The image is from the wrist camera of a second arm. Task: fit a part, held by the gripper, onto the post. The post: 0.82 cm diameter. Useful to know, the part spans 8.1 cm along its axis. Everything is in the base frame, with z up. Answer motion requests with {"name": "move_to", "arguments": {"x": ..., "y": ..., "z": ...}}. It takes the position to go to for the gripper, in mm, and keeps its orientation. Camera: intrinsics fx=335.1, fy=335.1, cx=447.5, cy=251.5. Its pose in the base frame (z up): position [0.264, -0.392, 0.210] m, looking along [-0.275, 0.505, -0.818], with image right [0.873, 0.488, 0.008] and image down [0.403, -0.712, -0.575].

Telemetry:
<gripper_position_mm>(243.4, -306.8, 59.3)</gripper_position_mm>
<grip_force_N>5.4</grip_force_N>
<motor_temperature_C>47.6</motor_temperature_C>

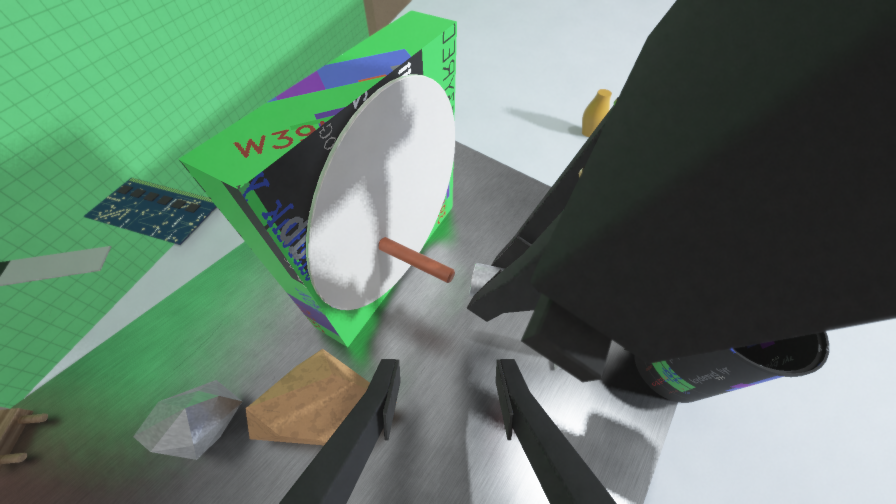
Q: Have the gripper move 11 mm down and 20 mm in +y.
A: {"name": "move_to", "arguments": {"x": 243.4, "y": -286.8, "z": 48.3}}
